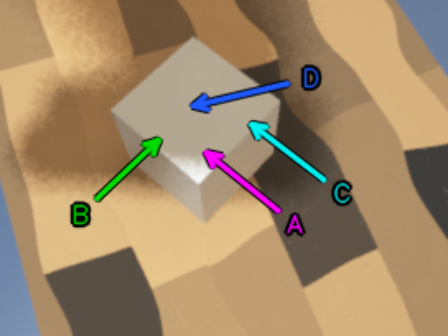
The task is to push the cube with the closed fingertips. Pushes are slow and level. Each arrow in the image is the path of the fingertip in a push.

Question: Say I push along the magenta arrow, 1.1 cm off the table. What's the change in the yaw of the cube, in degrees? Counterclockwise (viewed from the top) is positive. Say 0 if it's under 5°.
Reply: 0
